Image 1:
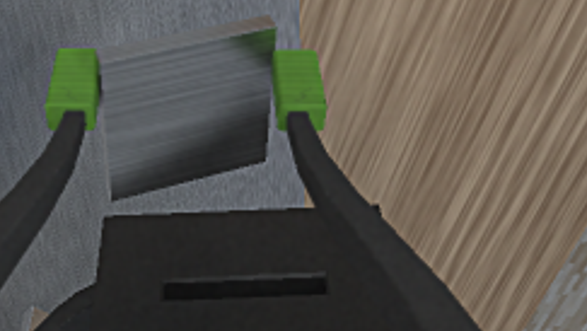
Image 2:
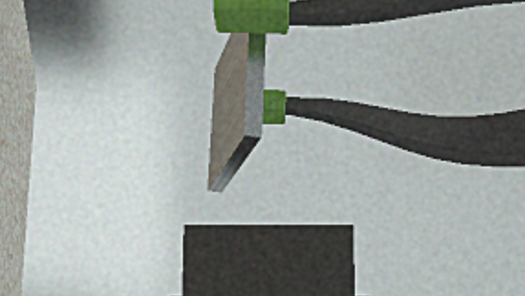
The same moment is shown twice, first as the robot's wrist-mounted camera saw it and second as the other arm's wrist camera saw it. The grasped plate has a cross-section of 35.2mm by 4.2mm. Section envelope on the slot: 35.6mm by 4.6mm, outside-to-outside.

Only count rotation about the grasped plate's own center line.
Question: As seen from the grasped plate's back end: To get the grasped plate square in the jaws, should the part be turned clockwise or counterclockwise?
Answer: Clockwise
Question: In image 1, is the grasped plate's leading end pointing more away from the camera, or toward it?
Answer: Away
